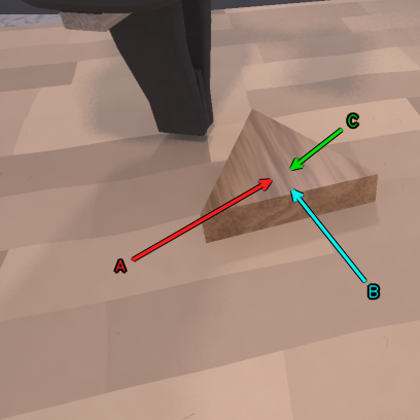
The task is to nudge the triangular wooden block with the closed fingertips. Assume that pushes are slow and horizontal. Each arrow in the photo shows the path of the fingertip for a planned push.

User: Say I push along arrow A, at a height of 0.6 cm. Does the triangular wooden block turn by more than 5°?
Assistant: Yes.
